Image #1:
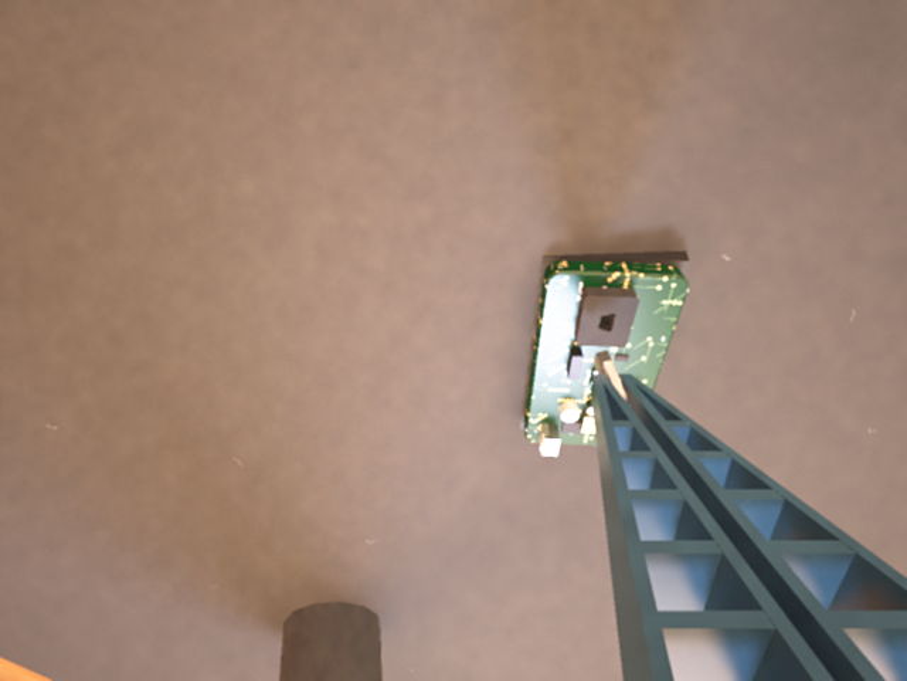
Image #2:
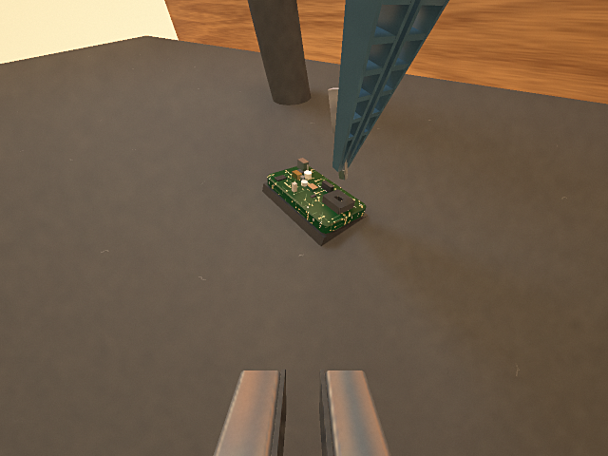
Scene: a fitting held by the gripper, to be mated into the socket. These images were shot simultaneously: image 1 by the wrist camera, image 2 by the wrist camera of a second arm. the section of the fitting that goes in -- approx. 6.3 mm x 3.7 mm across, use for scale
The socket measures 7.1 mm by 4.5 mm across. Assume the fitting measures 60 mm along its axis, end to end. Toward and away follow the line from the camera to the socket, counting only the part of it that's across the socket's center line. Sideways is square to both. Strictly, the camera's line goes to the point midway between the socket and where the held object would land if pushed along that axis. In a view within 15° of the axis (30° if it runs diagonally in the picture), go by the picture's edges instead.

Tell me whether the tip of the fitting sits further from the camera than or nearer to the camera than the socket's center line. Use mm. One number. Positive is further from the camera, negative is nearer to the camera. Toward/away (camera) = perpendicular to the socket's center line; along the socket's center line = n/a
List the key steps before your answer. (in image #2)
Image #2: tip at (343, 178), socket at (339, 198)
Image #1: tip at (599, 356), socket at (606, 322)
Let g be the gap along the axis, d the offset away from image #2's camera, and s the offset to the right in image #2
s ≈ 0.2 mm
In image #2 it looks 15.1 mm out along the axis: 0.83 g + 0.55 d = 15.1
In image #1 it looks -5.3 mm across the axis (right is positive): -0.98 d - 0.21 s = -5.3
Solving: g = 14.6 mm, d = 5.4 mm
So: 5.4

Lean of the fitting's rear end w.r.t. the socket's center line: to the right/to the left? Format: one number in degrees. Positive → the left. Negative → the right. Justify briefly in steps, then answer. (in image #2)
Tip at (343, 178)
50 mm back along its center line: (336, 106)
If it were straight, that would be at (359, 106)
The difference has a component of 22.4 px to the left
At about 1.63 px/mm, that's 22.4 / 1.63 = 13.7 mm
Its rear end leans asin(13.7 / 50) = 16° that way, so its tip points to the right
So: 16

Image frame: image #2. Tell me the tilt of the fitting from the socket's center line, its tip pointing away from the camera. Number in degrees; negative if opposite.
-1

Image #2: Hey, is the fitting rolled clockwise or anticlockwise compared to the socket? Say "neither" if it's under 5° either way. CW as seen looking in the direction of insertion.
neither

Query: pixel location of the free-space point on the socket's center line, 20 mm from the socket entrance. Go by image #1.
(620, 359)

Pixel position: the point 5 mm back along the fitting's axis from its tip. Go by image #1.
(604, 369)

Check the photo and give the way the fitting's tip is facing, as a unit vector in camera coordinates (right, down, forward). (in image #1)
[-0.09, -0.75, 0.66]

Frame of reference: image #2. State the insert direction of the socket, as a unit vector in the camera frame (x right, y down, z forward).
[-0.08, 0.74, 0.67]

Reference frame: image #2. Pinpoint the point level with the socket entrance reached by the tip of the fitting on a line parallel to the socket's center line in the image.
(340, 194)

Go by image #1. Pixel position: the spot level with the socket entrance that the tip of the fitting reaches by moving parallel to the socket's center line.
(591, 330)
